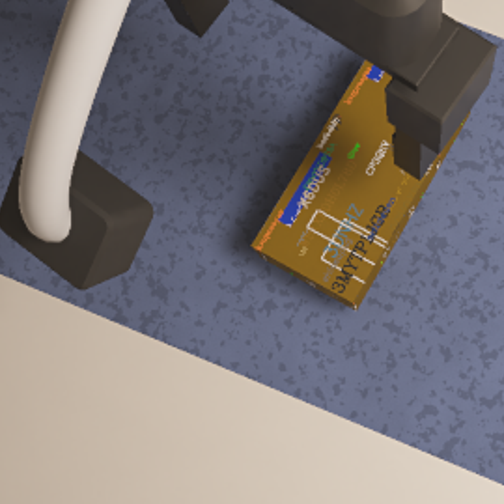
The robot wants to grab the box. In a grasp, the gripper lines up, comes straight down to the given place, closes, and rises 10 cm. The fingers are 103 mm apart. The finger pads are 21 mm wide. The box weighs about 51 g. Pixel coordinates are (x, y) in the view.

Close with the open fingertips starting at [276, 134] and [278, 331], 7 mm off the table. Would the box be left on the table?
Yes.
